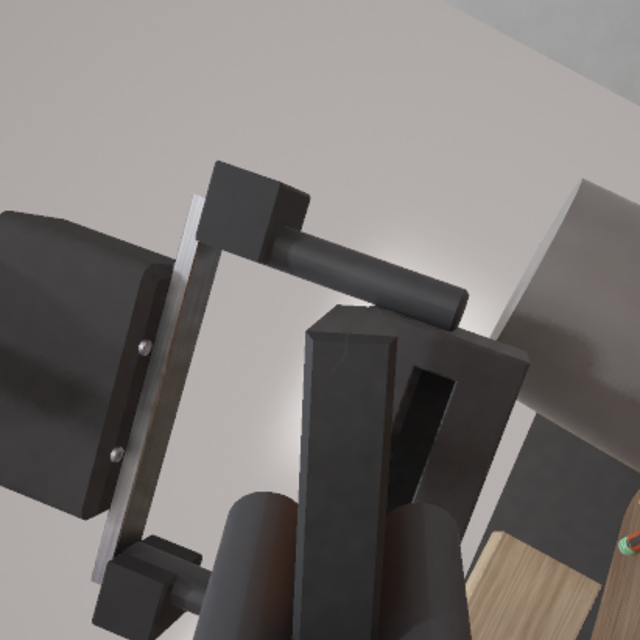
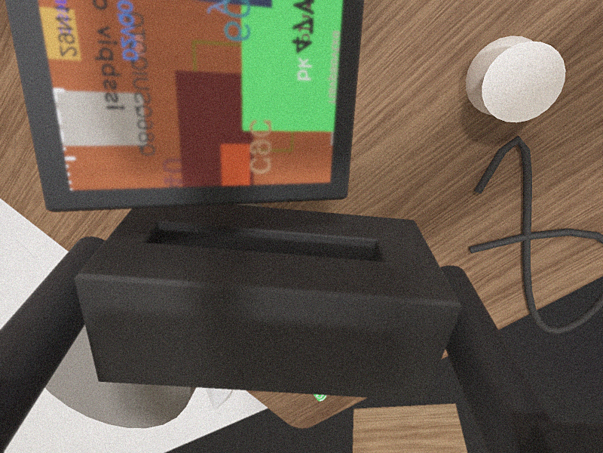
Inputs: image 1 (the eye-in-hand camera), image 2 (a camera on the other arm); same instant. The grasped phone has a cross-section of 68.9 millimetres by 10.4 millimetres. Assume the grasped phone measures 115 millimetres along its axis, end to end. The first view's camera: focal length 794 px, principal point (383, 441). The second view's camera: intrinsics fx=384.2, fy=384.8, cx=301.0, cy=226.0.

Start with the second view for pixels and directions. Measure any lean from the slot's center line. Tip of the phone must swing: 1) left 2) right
1
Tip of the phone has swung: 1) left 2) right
2
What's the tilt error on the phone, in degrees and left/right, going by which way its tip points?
2° right
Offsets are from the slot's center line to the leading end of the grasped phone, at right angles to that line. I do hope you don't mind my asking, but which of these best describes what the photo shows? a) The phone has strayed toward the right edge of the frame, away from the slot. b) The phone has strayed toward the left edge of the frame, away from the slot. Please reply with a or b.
b
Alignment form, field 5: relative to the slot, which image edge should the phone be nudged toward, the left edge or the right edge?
Right edge
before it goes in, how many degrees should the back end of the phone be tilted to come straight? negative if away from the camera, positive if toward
+10°
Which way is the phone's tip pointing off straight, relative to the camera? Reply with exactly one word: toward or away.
toward
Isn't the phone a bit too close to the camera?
Yes
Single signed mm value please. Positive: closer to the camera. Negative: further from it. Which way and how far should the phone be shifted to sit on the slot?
-12.7
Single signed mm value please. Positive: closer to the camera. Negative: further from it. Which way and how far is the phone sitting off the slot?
12.7
